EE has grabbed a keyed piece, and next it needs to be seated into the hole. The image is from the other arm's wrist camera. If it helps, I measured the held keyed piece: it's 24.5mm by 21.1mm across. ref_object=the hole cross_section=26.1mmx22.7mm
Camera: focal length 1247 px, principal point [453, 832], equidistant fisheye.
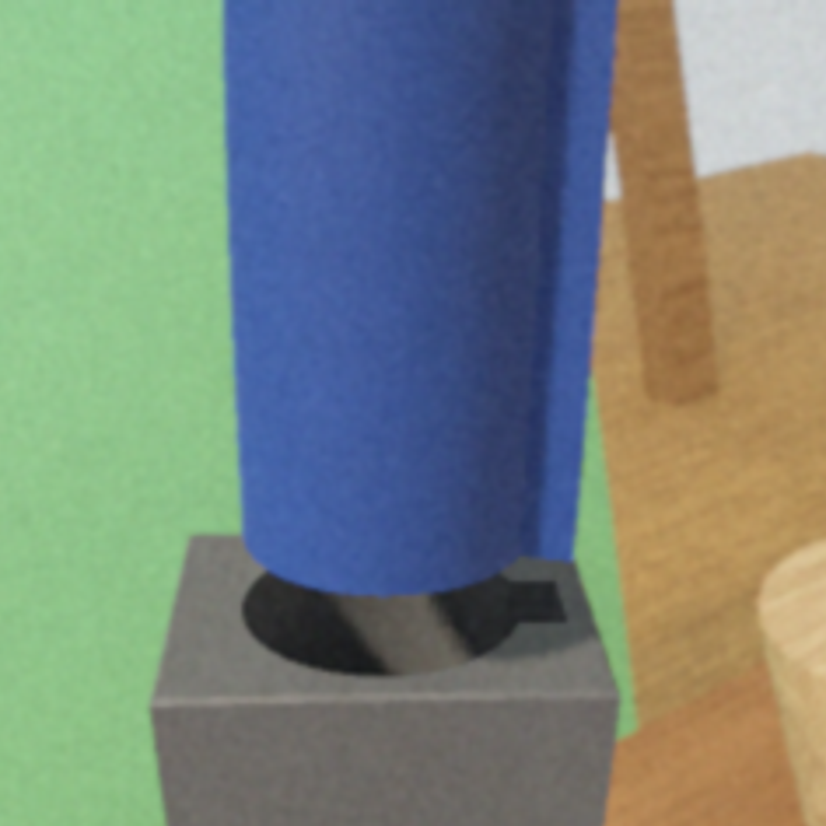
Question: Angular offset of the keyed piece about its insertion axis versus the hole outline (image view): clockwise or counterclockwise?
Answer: clockwise
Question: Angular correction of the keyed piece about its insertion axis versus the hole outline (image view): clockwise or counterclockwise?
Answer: counterclockwise
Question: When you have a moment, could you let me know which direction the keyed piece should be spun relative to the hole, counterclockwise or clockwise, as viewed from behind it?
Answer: Counterclockwise
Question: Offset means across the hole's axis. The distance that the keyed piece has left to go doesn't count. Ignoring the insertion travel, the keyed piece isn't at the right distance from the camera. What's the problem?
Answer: It's too close to the camera.
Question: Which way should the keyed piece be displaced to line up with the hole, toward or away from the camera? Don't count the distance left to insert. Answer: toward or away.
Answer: away
